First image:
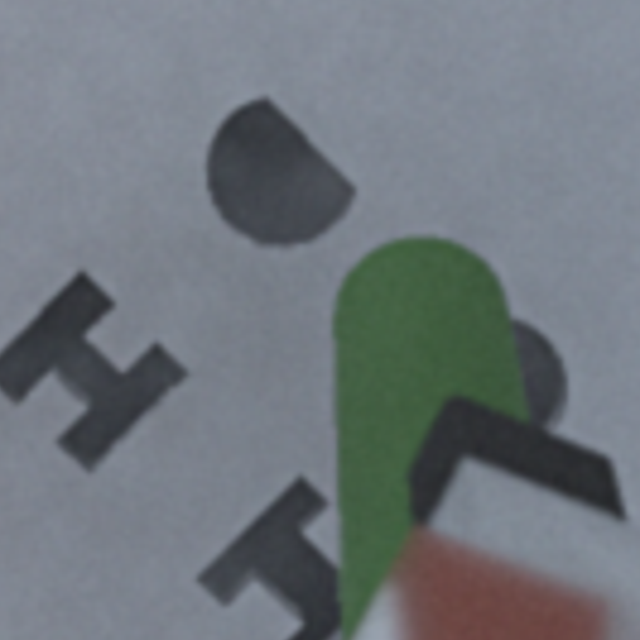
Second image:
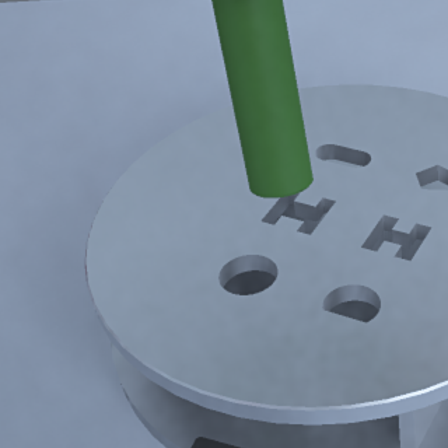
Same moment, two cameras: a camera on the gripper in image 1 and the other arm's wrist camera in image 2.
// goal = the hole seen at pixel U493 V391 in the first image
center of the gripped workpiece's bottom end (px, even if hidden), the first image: [420, 315]
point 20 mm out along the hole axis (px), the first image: [526, 436]
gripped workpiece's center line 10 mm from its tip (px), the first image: [428, 388]
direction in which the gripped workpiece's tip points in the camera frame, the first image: [-0.08, -0.59, 0.80]
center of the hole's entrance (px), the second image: [248, 274]
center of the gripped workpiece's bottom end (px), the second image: [282, 187]
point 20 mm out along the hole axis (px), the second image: [232, 190]
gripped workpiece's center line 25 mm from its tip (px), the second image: [254, 38]
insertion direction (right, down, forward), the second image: [0.03, 0.73, 0.68]
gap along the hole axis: 24 mm
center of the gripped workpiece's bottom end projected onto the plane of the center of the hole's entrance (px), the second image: [297, 291]
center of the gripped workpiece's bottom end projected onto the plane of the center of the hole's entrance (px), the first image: [395, 278]

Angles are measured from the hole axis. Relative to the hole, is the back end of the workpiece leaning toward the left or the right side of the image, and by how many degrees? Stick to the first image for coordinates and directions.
Toward the left side, 1.8 degrees

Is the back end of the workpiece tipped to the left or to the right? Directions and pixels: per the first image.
left

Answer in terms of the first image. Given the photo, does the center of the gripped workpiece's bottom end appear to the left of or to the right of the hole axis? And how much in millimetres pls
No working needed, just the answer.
left, 7 mm

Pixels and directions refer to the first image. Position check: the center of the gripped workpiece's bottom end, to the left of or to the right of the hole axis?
left

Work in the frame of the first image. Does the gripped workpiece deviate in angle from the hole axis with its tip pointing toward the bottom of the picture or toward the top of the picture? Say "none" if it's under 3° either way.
up

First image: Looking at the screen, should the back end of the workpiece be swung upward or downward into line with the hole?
upward

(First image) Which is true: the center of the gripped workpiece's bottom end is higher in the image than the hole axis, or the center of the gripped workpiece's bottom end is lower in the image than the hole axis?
higher

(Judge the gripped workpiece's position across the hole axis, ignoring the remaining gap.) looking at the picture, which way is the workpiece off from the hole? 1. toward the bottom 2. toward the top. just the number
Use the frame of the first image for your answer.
2
